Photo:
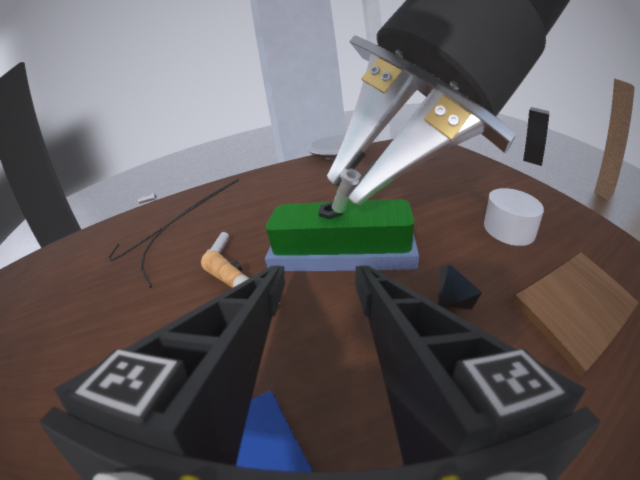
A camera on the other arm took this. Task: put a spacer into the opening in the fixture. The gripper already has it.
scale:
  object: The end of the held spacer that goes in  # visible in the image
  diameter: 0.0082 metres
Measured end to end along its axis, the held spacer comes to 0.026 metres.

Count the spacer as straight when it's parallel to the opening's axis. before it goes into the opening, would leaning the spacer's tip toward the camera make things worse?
no
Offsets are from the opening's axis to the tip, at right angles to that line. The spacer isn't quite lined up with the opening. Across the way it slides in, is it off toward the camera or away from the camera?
toward
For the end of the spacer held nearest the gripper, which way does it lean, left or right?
right
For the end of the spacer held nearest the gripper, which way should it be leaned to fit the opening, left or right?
left
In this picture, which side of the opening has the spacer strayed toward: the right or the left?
It has strayed toward the right.
